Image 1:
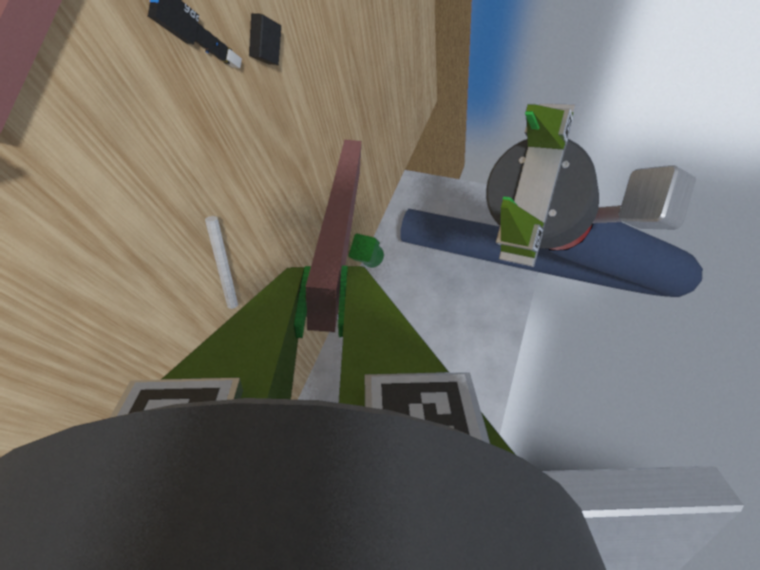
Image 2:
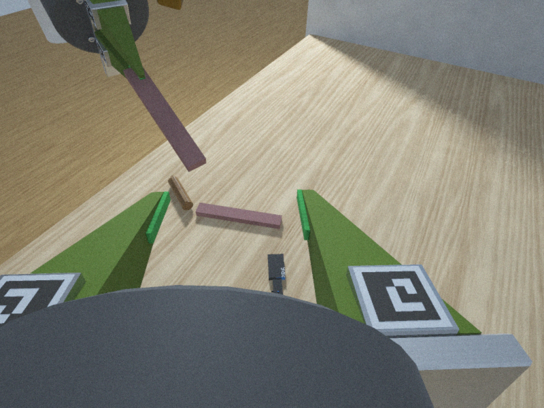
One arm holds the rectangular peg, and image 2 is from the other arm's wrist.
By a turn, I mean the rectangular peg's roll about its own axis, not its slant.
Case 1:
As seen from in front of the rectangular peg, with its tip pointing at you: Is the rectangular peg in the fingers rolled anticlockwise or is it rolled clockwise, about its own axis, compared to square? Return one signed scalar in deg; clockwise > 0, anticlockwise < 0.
-4
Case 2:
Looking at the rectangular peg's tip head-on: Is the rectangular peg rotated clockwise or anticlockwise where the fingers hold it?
anticlockwise
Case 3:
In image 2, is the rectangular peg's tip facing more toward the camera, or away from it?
toward
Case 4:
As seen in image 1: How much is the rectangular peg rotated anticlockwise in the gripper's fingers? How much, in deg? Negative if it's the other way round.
-4
